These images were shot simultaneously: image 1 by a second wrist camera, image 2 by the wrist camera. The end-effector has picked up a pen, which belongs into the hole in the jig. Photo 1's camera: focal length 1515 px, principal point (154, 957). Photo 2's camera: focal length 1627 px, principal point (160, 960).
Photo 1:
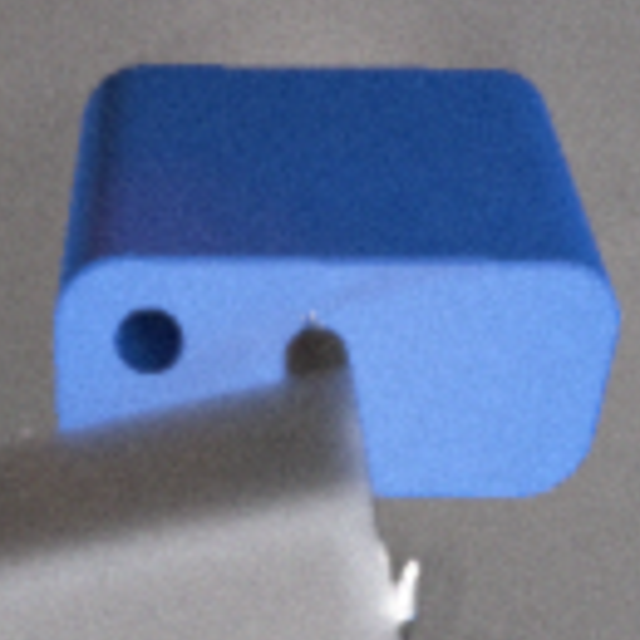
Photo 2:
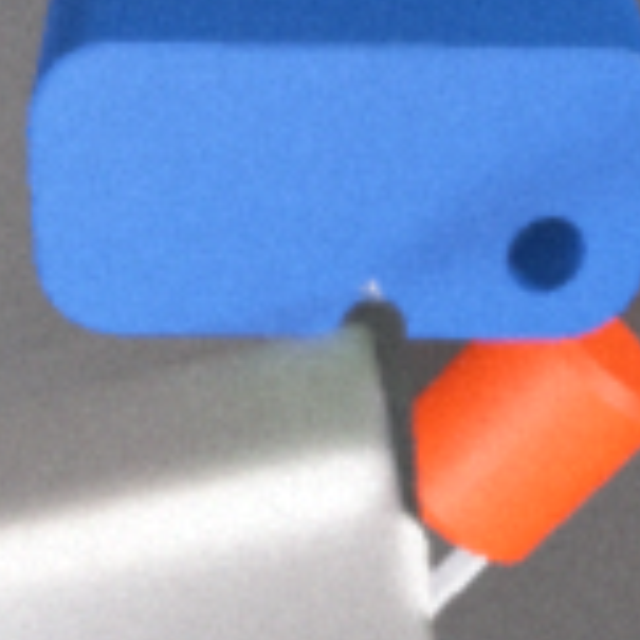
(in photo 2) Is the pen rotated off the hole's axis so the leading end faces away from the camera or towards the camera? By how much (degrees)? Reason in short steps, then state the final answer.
If it were straight, the pen would be seen about 27° from end-on
It's seen about 27° from end-on
Its rear end leans 27 - 27 = 0°
Answer: 0°

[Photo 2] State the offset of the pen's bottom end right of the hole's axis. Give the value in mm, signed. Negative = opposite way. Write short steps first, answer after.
Leading end at (369, 286), hole at (545, 256)
Gap along the axis ≈ 0.2 mm
Pushed straight in, it lands at (369, 285)
Its miss has a component of 179.6 px left
Scale that way ≈ 10.07 px/mm
Offset = 179.6 / 10.07 = 17.8 mm
Answer: -17.8
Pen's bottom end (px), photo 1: (308, 315)
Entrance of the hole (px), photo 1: (149, 341)
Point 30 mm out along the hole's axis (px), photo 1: (141, 490)
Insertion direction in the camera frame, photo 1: [0.03, -0.76, 0.65]
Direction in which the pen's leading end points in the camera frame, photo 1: [-0.01, -0.76, 0.65]
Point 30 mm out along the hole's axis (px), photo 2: (589, 415)
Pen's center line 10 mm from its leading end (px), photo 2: (372, 334)
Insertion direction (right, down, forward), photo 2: [0.02, -0.76, 0.65]
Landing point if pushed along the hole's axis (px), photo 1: (308, 314)

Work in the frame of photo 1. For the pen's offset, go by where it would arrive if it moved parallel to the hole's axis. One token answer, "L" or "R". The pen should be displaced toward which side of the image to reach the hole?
L

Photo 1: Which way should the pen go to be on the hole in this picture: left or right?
left
